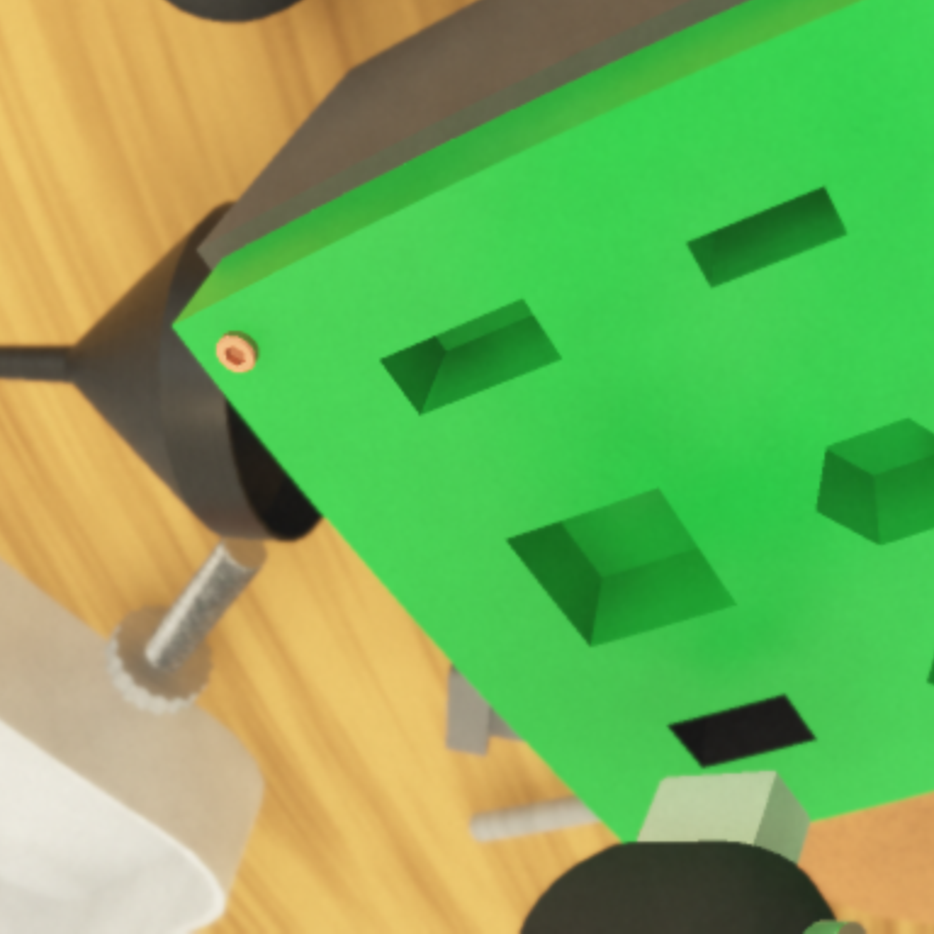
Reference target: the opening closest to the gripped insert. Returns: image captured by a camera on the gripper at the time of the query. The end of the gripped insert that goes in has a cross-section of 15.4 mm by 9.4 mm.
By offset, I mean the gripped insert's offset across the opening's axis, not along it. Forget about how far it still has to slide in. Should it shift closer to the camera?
No
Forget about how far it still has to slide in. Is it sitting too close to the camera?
Yes
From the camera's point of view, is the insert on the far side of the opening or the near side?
The near side
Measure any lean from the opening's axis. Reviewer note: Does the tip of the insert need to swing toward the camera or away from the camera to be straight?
The tip needs to swing 2.3° away from the camera.
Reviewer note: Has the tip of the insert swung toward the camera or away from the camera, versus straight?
The tip has swung 2.3° toward the camera.
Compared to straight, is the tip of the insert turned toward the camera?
Yes
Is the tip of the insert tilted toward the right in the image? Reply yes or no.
yes
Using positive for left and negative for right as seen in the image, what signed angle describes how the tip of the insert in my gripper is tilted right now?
-14.0°
